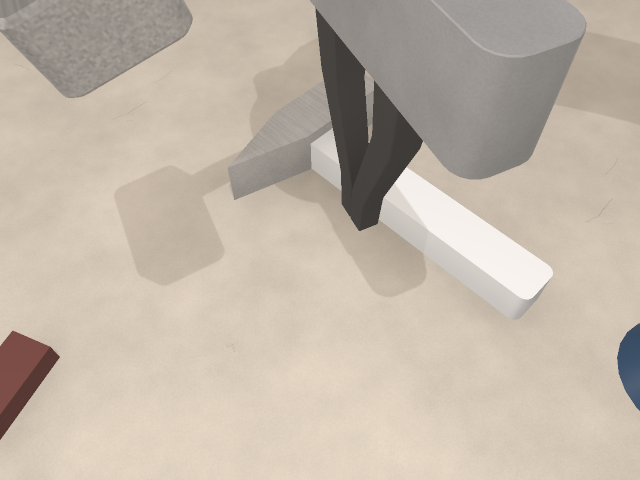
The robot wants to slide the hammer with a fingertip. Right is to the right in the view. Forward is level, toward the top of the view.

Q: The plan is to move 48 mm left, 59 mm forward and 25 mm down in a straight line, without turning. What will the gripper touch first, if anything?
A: The hammer
